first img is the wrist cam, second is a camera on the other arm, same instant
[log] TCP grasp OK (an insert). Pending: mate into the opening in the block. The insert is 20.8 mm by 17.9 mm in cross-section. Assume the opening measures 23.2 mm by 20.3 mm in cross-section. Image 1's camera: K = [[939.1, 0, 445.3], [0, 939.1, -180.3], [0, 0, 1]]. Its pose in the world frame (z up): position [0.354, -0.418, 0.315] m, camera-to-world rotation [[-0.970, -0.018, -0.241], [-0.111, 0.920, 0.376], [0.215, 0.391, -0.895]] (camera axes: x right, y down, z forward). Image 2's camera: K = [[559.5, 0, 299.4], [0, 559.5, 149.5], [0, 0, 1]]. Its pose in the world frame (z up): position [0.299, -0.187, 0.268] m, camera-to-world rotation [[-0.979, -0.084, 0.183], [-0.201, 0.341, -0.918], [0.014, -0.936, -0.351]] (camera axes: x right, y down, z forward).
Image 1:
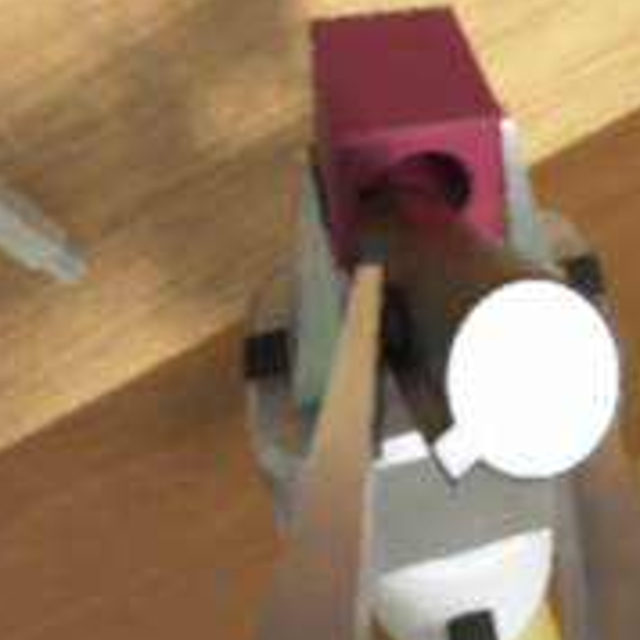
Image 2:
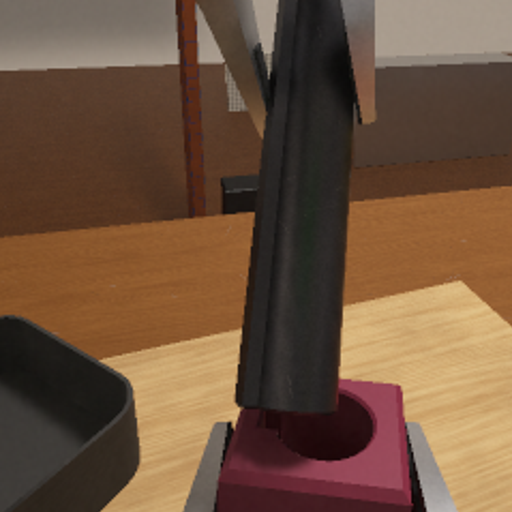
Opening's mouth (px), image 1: [423, 195]
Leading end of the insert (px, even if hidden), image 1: [396, 230]
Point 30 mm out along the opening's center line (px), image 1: [458, 311]
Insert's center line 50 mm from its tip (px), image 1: [442, 278]
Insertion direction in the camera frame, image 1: [-0.22, -0.29, 0.93]
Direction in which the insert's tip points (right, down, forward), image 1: [-0.18, 0.27, 0.95]
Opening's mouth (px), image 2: [324, 420]
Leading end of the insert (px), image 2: [292, 409]
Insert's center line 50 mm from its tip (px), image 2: [311, 171]
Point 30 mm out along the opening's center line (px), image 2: [331, 289]
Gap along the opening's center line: 4.6 mm
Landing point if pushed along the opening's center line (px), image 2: [292, 428]
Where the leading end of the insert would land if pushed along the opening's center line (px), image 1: [392, 214]
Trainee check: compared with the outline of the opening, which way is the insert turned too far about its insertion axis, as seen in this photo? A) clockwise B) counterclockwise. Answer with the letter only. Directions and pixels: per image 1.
B
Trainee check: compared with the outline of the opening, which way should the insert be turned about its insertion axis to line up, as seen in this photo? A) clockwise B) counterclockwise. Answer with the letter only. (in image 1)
A
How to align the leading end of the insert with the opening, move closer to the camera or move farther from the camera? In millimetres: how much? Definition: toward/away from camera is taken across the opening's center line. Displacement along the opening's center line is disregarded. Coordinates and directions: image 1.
Closer, 2.0 mm
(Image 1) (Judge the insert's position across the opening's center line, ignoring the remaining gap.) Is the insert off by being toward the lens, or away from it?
Away from the lens, 2.0 mm.
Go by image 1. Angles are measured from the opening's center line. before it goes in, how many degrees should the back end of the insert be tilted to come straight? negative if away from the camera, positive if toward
-32°
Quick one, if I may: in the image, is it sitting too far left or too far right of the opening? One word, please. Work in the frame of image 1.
left
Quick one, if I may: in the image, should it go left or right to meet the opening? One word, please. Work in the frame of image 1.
right
